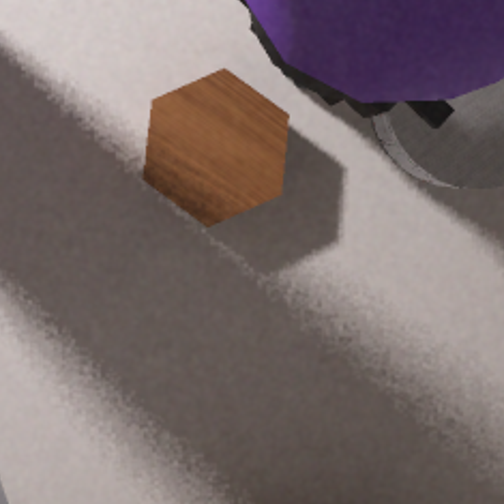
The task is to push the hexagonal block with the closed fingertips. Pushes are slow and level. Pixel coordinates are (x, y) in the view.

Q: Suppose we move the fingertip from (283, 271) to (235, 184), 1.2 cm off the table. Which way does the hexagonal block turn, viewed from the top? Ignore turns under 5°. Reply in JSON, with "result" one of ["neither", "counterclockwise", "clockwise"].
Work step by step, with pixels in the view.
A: In the view, it goes mostly up.
The center of mass is at (215, 148).
The push's line passes through the center of mass.
Pushing up, through the center of mass, slides it with almost no turn.
Answer: {"result": "neither"}
